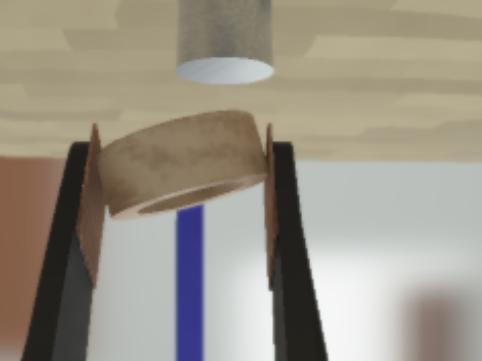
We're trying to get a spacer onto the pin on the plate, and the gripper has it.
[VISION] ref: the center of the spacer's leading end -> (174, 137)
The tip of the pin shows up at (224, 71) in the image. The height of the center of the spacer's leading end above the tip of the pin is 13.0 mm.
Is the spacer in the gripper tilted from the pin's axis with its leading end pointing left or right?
left
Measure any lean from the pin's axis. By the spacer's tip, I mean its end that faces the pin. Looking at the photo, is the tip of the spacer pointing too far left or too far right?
It's pointing too far left.
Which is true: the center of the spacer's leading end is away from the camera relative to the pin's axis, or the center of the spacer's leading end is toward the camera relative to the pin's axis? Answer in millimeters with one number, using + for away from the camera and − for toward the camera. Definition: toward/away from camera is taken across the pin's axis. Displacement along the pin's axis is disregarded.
-5.0
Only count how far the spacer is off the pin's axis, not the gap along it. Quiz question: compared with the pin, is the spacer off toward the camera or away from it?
Toward it
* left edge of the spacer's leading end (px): (96, 158)
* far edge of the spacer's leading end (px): (177, 151)
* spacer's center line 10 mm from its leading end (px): (190, 194)
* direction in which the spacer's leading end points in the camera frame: [-0.27, -0.94, 0.19]
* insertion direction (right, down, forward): [0.00, -0.98, 0.19]
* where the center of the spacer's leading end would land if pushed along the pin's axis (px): (175, 63)
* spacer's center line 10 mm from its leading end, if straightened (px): (174, 196)
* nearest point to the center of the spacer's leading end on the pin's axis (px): (224, 143)
